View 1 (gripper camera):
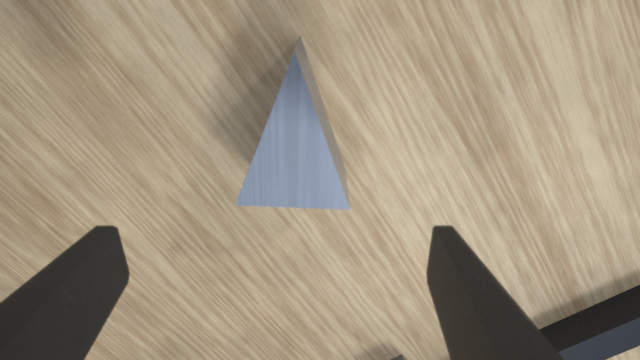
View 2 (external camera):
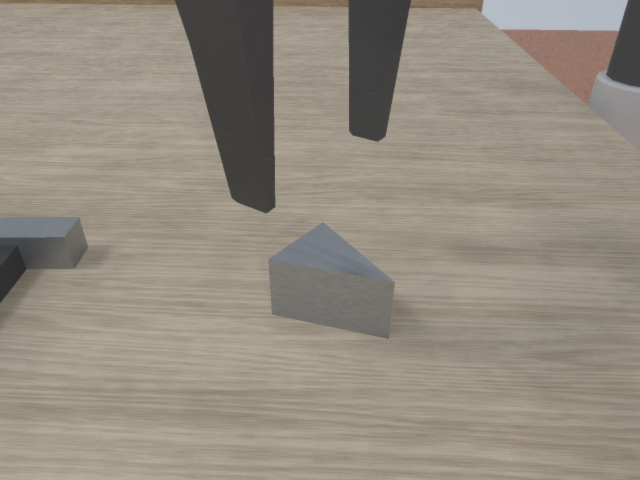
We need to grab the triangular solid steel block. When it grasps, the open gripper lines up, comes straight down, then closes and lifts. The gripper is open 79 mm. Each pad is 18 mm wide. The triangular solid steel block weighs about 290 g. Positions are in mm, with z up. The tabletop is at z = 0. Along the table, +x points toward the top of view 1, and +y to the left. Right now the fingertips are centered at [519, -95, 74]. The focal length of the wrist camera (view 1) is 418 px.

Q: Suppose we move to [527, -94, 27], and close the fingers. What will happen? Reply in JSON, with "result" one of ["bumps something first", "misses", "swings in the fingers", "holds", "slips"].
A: {"result": "holds"}
